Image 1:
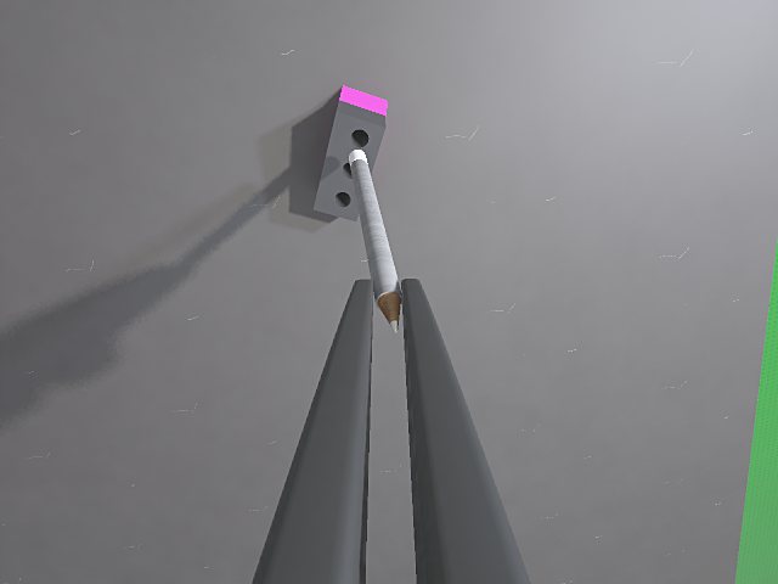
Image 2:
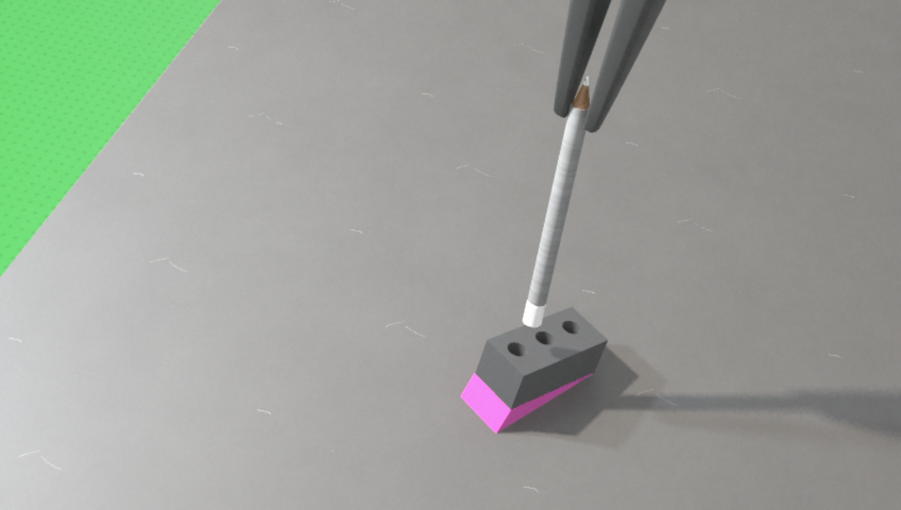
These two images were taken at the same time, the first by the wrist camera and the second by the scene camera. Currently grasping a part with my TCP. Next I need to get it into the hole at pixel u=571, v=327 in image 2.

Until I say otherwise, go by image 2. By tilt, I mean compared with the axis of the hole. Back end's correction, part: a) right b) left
a
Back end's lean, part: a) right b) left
b
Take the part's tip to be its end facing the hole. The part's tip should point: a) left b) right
a
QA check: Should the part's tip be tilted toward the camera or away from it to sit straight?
The tip should be tilted 4° away from the camera.
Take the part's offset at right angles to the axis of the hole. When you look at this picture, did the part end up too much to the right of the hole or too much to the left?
left
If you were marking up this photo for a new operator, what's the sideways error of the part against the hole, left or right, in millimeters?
Left, 21 mm
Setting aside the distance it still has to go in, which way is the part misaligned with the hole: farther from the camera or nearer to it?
Nearer
